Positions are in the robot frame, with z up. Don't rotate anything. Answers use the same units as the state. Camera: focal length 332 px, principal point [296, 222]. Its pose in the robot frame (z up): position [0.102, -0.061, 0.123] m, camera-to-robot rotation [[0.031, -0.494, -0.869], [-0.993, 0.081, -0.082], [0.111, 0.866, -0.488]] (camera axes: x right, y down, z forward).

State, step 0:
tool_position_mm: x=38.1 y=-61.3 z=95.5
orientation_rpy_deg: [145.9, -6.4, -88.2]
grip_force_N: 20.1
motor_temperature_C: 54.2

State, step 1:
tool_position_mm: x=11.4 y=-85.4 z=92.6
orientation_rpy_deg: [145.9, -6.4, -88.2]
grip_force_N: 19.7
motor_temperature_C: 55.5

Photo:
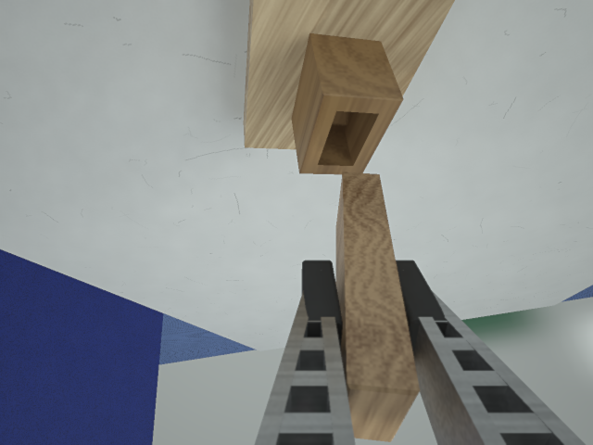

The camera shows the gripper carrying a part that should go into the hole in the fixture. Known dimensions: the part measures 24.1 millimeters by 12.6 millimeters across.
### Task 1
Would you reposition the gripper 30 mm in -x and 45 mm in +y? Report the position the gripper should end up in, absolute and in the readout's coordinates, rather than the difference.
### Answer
x=-18.6 y=-40.4 z=92.6
